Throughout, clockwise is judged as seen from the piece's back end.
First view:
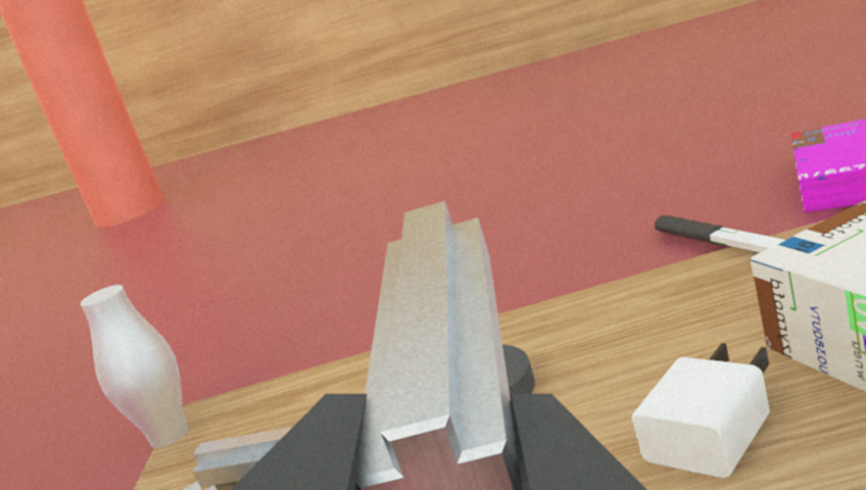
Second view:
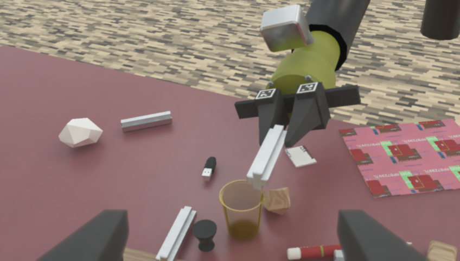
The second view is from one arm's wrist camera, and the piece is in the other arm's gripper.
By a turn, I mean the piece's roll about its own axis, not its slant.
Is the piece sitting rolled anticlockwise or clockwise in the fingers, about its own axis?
Anticlockwise
